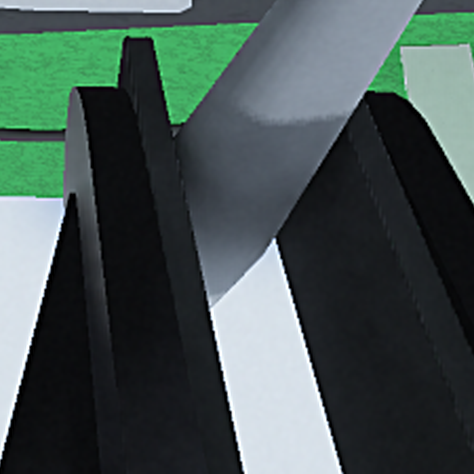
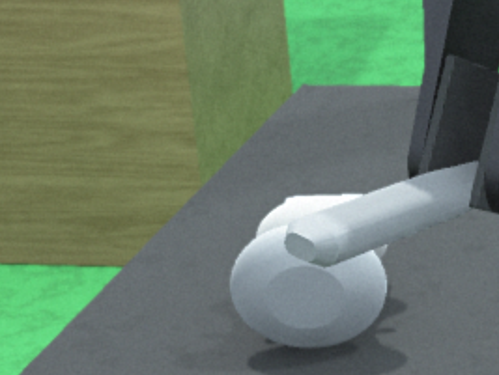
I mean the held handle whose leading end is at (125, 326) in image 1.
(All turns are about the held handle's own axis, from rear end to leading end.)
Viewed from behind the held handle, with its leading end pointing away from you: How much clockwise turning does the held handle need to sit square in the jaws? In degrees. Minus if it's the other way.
9

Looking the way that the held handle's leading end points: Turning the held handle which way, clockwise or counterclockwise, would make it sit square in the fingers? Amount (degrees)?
clockwise, 9°

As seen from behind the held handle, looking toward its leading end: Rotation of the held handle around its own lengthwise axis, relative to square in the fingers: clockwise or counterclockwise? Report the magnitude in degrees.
counterclockwise, 9°

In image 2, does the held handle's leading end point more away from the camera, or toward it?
toward

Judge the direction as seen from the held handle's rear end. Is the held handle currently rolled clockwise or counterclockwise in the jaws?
counterclockwise
